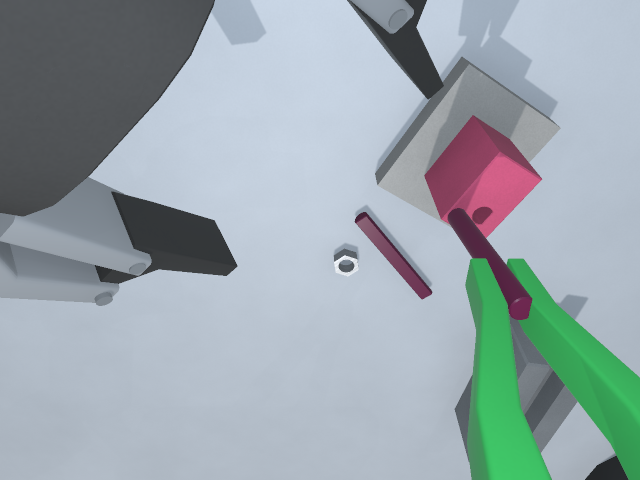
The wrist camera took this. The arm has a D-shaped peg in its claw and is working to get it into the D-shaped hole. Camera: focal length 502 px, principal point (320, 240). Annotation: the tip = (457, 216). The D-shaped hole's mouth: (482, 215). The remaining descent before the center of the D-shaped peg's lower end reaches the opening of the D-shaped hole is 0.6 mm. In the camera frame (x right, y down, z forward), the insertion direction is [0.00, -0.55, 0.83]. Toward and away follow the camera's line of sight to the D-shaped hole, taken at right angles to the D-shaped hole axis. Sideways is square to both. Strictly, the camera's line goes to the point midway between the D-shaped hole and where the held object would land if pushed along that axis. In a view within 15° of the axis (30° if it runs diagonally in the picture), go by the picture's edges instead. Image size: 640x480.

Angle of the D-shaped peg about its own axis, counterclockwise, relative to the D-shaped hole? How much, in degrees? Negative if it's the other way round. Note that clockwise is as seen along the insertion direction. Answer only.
31.4
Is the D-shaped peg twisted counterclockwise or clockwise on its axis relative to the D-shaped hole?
Counterclockwise
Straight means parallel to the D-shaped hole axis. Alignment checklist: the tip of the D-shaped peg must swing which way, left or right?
right
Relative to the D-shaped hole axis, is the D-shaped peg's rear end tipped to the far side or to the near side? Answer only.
Near side
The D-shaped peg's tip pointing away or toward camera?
away
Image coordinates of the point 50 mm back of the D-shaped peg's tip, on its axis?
(502, 279)
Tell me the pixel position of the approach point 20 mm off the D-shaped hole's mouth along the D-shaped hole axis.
(497, 243)
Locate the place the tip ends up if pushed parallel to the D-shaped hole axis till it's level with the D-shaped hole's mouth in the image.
(456, 216)
